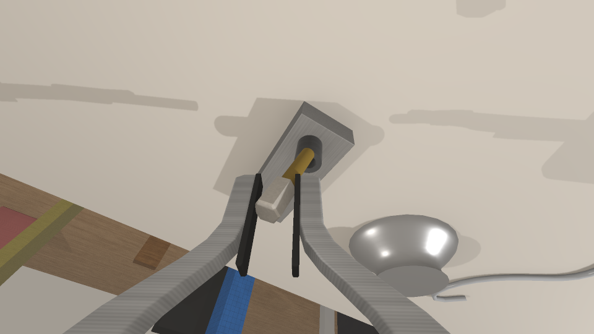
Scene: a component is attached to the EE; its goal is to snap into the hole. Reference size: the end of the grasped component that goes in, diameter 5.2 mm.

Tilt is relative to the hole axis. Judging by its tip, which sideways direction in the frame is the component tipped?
Right

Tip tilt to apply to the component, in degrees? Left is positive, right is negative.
+16°

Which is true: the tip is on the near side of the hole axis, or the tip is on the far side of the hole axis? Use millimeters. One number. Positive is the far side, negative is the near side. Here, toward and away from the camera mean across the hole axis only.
-10.4

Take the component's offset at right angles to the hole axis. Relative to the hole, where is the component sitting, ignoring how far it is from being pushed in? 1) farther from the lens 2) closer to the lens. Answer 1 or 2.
2

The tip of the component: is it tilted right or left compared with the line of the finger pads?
right

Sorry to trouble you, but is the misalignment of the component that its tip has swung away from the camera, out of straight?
Yes

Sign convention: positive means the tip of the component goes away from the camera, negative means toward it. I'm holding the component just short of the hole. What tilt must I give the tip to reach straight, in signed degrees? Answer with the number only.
-4
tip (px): (307, 153)
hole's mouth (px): (307, 162)
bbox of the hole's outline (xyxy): [300, 156, 315, 168]
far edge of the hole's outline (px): (307, 168)
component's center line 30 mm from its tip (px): (272, 203)
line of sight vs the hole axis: 39°
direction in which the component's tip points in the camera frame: [0.38, -0.52, 0.77]
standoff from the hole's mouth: 7.6 mm
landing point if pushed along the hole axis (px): (309, 142)
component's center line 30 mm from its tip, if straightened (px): (300, 215)
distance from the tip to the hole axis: 10.4 mm
